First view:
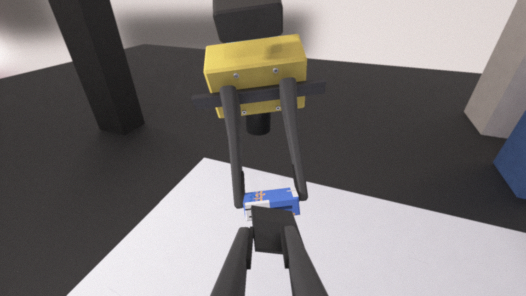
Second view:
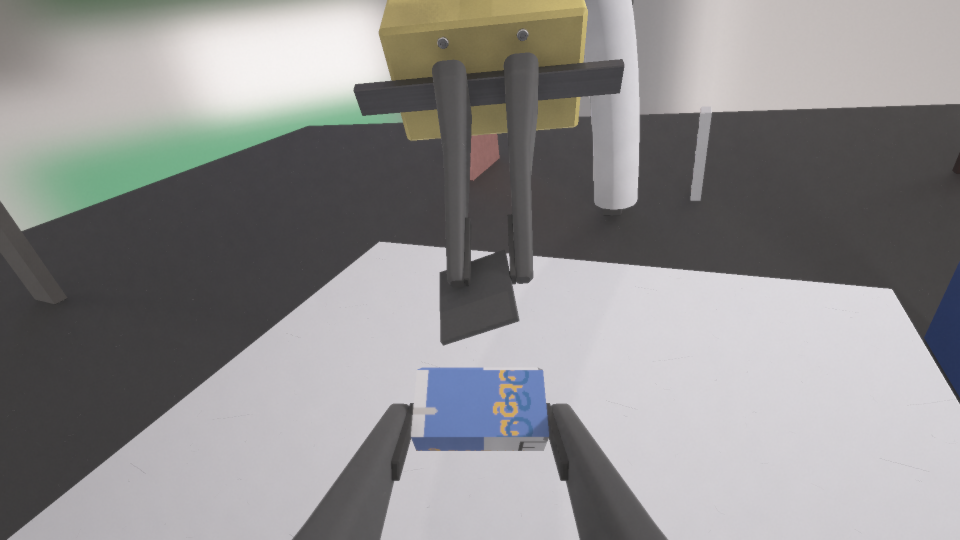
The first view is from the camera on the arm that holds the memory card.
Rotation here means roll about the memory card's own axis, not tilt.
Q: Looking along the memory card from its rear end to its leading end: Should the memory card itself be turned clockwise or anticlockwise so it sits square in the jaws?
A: Anticlockwise
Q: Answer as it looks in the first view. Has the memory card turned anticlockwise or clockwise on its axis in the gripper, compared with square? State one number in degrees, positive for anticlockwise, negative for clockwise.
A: -16
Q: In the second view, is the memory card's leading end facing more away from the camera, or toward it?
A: Toward
